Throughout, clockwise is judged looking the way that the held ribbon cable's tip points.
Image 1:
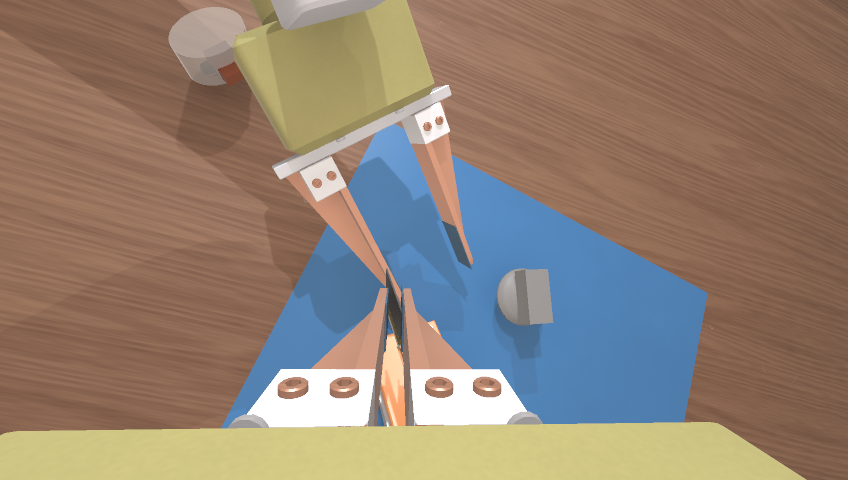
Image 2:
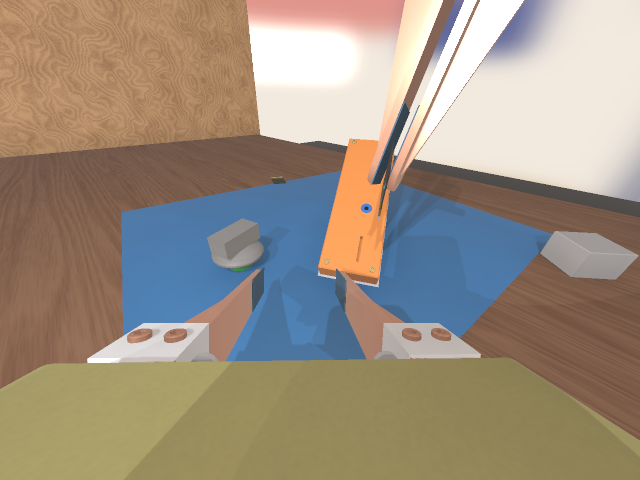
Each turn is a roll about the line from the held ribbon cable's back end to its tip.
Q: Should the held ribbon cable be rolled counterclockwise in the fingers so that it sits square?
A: No
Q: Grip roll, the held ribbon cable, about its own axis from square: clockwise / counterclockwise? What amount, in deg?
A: 19° counterclockwise
